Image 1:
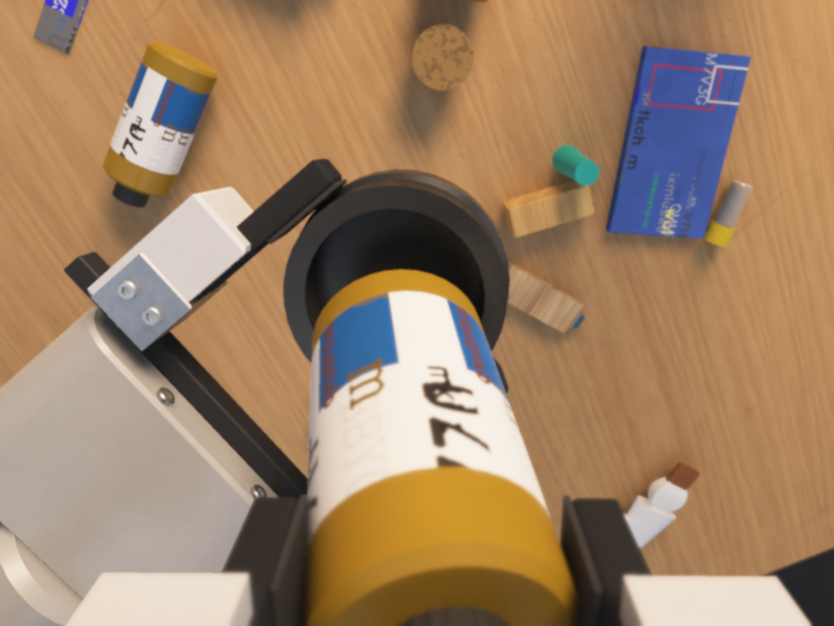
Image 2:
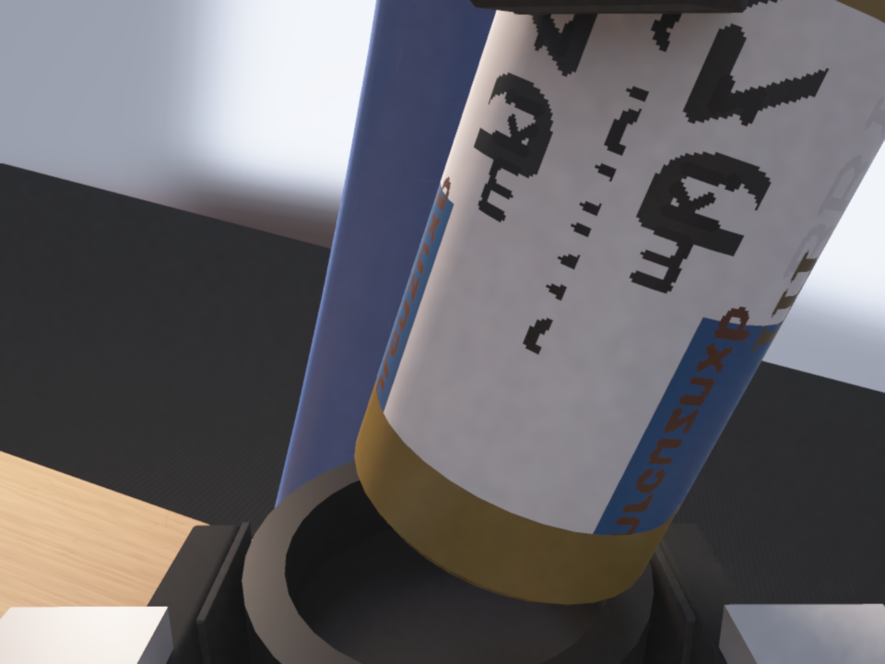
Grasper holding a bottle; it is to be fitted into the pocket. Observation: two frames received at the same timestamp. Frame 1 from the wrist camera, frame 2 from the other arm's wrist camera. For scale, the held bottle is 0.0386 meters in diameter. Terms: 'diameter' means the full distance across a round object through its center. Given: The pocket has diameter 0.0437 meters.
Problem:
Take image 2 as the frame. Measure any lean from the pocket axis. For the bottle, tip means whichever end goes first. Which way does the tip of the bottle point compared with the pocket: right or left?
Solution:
Left
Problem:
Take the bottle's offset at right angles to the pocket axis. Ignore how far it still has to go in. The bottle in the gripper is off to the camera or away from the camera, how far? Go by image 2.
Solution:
To the camera, 2.6 mm.
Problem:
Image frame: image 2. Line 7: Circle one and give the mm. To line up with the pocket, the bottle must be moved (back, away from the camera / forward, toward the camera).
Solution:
Back, away from the camera, 2.6 mm
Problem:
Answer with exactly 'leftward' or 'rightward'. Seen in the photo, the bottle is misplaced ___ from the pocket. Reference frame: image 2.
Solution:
rightward
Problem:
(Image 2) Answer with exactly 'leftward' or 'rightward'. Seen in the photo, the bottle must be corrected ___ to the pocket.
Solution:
leftward
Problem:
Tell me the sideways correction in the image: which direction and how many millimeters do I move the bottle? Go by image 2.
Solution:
Left, 6.3 mm
